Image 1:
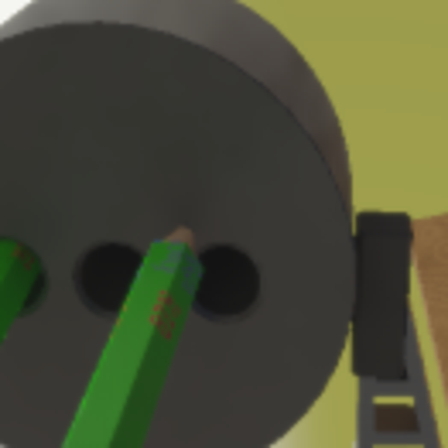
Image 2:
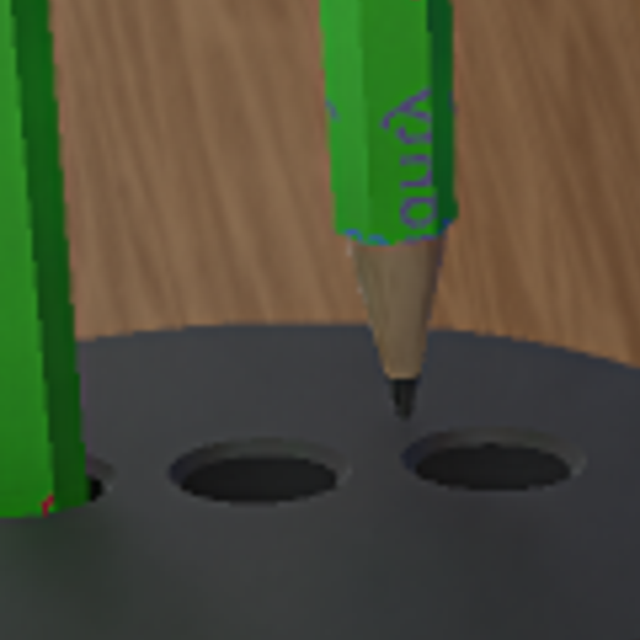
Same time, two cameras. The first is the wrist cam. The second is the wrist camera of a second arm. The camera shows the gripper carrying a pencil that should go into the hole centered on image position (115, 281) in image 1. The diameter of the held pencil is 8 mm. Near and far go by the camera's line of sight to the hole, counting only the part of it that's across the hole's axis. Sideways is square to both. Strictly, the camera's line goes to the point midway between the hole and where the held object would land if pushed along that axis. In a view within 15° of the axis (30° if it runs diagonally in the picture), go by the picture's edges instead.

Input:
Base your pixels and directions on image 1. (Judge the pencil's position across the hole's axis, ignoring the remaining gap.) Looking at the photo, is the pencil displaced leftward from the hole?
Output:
No
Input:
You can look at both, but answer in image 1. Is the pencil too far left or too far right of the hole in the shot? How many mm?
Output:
Right, 6.9 mm
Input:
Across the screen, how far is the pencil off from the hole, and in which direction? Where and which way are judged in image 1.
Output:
6.9 mm to the right
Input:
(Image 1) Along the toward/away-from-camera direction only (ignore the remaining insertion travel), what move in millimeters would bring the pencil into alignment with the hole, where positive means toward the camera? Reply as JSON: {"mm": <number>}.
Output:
{"mm": -11.3}
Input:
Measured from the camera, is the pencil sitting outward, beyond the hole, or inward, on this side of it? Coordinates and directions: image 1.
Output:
Inward
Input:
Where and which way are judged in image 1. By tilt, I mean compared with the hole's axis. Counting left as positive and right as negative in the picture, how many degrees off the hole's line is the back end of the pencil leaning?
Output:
2°
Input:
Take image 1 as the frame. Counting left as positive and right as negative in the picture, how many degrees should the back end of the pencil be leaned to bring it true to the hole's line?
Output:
-2°
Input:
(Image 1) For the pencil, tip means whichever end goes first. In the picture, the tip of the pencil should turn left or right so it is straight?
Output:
left
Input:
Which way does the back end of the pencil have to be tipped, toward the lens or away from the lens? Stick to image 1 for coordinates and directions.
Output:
Toward the lens
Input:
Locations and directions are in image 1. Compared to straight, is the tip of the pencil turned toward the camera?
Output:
Yes
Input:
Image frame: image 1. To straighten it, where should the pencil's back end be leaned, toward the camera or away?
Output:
It should be leaned toward the camera.
